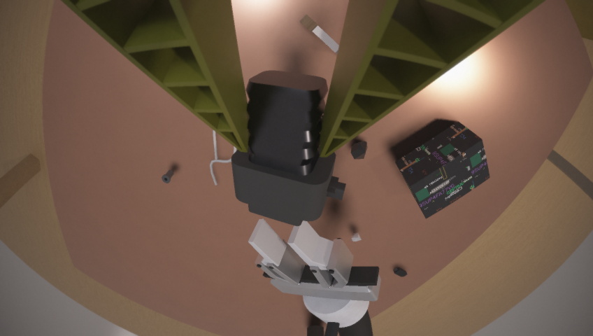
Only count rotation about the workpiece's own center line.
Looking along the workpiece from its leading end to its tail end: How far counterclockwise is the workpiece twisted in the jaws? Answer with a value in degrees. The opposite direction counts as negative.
+17
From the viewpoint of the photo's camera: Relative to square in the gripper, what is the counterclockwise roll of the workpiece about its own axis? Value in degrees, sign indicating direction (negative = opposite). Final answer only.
-17
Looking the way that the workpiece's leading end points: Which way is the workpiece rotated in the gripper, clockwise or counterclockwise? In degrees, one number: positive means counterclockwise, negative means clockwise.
-17
